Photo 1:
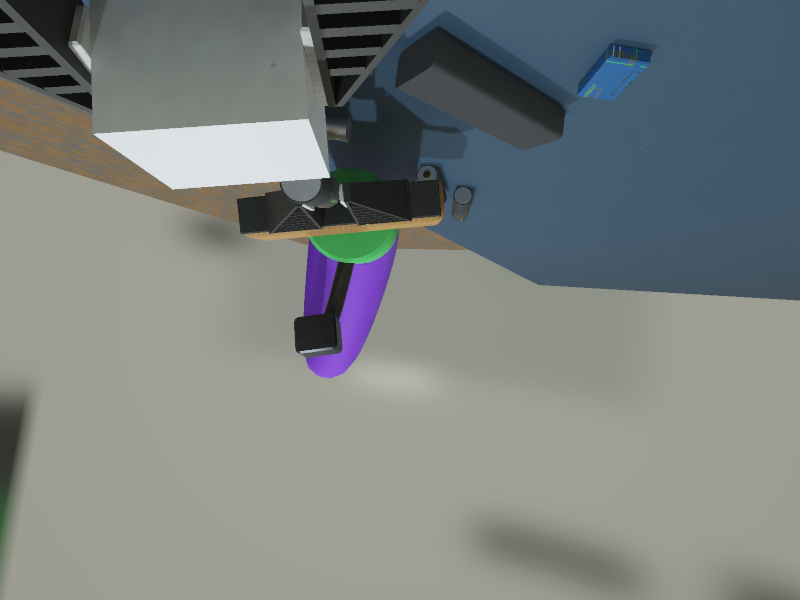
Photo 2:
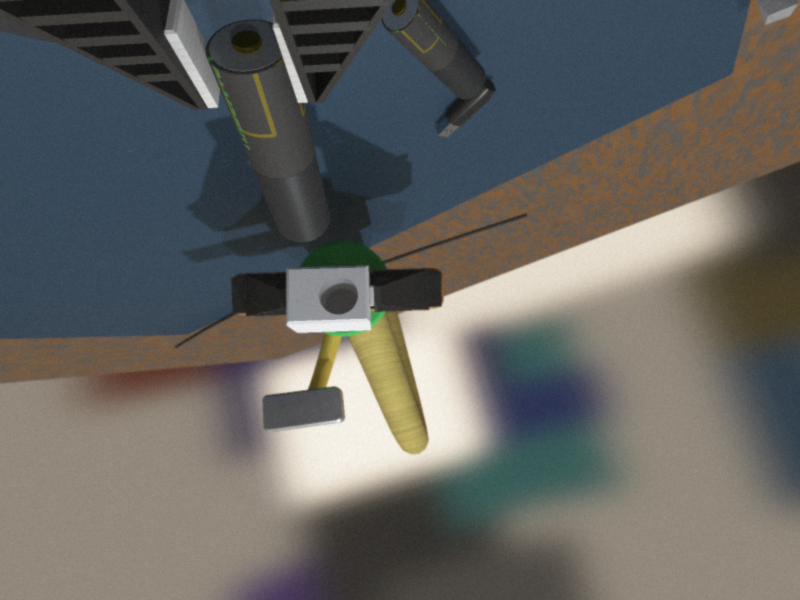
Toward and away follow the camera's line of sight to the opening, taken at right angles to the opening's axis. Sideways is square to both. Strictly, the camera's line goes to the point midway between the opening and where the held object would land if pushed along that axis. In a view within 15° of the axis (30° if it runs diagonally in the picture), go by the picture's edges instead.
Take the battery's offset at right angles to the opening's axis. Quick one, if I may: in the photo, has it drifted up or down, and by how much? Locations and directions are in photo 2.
Up, 12.2 mm
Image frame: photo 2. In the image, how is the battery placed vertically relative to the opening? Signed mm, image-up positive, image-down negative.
+12.2 mm
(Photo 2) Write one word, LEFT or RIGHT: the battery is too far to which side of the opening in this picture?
LEFT
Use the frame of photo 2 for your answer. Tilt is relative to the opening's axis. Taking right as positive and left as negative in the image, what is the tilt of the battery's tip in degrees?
2°
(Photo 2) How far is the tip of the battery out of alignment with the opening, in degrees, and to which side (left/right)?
2 degrees, right
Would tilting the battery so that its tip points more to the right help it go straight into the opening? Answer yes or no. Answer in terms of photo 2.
no
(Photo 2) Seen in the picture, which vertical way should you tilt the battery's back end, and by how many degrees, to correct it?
Down, 15°
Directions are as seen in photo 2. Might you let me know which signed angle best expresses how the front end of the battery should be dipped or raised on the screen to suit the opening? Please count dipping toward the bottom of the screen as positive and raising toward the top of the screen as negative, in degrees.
-15°
